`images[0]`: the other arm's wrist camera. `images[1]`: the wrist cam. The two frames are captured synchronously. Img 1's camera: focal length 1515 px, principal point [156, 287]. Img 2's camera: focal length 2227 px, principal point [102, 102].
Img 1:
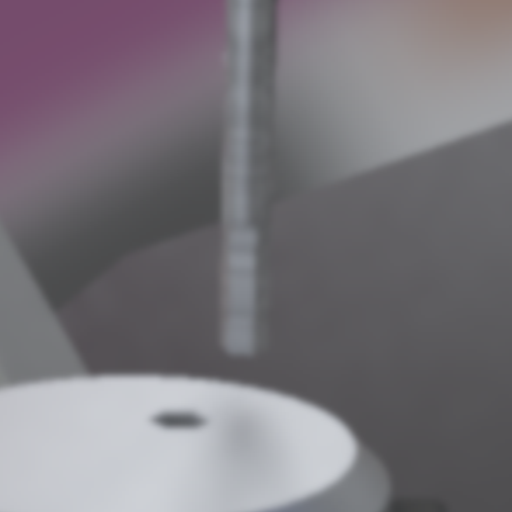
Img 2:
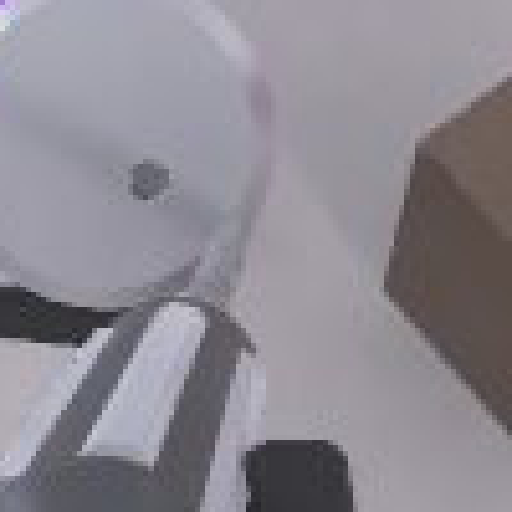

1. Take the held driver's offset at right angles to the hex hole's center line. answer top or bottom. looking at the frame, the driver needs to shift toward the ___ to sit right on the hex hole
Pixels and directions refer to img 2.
top
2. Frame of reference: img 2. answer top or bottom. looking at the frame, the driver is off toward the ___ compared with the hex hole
bottom
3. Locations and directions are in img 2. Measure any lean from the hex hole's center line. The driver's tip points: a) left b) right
b
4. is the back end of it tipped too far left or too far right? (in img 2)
left
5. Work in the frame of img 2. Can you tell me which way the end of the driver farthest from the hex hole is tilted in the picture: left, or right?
Left
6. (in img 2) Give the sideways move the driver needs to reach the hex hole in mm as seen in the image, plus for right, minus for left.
-9 mm
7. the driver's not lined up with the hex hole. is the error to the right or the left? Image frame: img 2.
to the right
